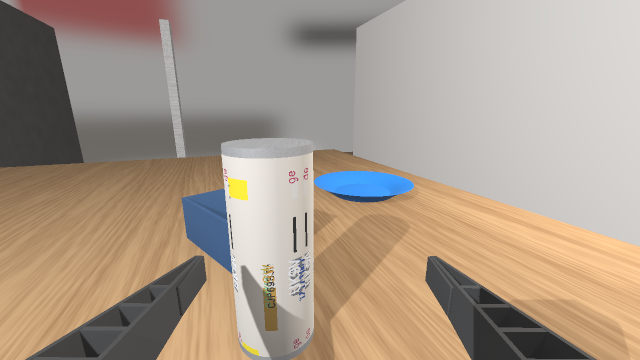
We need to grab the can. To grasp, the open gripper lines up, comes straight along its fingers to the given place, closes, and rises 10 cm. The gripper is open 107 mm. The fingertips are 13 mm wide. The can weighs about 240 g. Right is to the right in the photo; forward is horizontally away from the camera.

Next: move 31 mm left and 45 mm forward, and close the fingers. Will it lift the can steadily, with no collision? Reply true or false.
true
